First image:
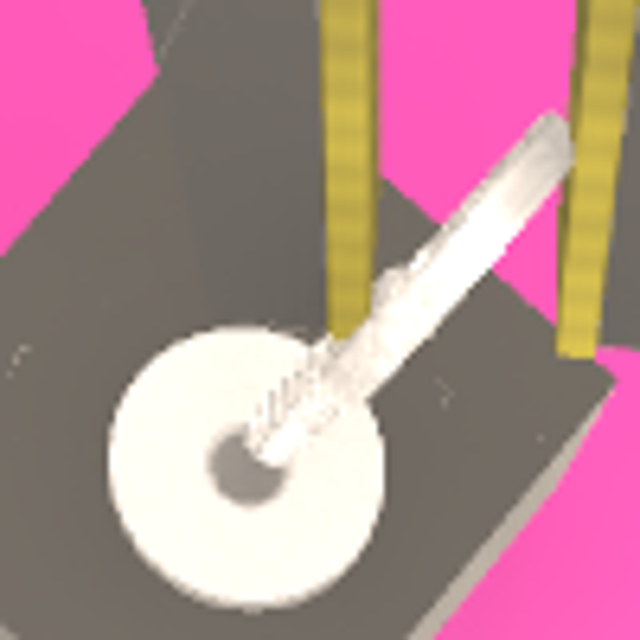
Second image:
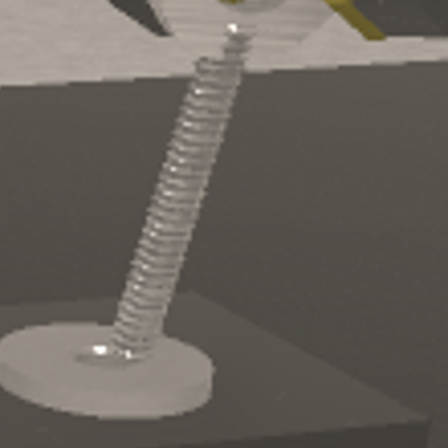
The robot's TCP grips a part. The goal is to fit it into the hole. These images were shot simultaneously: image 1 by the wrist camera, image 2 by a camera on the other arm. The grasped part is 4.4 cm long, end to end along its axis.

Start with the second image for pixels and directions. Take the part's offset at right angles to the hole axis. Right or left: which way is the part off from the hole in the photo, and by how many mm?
Right, 2.1 mm
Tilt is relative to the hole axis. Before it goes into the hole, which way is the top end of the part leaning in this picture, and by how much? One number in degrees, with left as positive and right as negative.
-9.8°
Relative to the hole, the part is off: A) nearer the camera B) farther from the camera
B
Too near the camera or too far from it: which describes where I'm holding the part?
Too far from it.
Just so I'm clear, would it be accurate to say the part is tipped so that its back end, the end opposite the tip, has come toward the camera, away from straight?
Yes
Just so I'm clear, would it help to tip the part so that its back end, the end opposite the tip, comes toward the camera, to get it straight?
No
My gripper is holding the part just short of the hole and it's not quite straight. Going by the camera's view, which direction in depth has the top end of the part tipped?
Toward the camera
